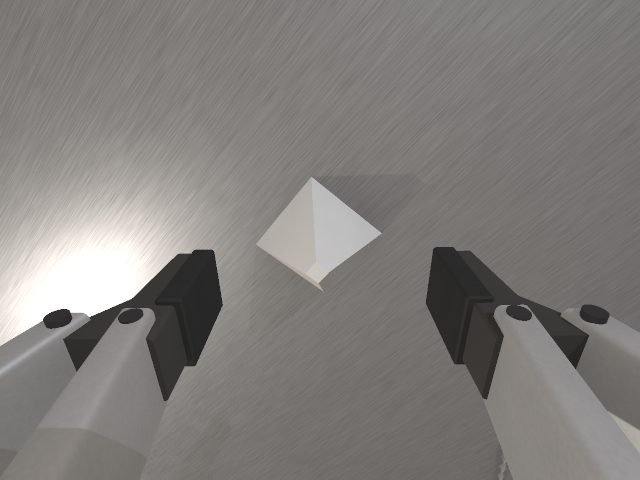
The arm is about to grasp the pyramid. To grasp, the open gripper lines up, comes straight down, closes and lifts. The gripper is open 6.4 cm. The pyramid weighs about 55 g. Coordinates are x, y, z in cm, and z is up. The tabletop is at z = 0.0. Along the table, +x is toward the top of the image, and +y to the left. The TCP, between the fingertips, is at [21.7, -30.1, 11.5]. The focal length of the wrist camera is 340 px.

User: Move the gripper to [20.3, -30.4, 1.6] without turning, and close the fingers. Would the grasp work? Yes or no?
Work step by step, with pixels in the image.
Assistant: Open fingertips: [273, 212] and [382, 210]
Their height above the table: 1.6 cm
Way in: clear.
The fingers overlap it by 1.5 cm from their tips.
They meet a corner or a slope.
That's too steep for friction to hold.
Answer: No
